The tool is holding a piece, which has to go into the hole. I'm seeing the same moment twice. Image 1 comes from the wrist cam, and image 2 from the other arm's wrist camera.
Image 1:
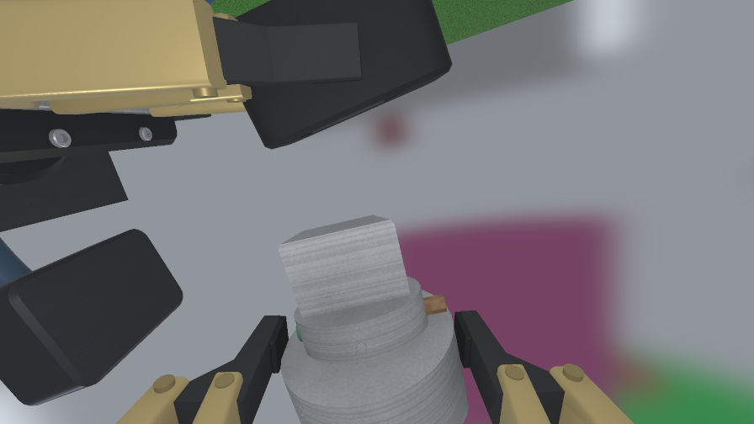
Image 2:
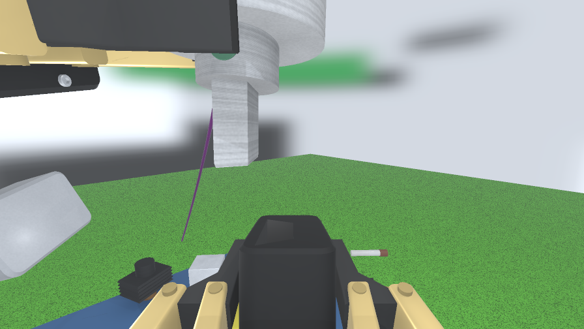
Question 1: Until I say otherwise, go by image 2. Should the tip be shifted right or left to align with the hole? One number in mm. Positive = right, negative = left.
+13.9
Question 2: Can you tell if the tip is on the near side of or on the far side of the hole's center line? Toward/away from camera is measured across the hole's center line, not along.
near side
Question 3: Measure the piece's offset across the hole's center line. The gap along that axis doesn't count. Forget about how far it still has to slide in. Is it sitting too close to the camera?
Yes
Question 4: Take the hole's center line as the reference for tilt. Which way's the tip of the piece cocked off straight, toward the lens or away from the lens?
Away
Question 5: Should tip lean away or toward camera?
toward
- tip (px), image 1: (336, 227)
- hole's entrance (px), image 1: (346, 117)
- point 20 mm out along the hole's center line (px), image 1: (371, 176)
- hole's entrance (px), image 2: (277, 229)
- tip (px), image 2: (241, 160)
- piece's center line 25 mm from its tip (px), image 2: (240, 88)
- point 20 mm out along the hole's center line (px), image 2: (277, 181)
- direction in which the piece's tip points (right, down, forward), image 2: [-0.02, 0.99, 0.15]
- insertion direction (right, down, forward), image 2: [0.00, 1.00, -0.02]
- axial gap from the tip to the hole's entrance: 28.4 mm
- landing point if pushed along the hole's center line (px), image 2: (241, 240)
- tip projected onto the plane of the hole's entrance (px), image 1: (293, 138)
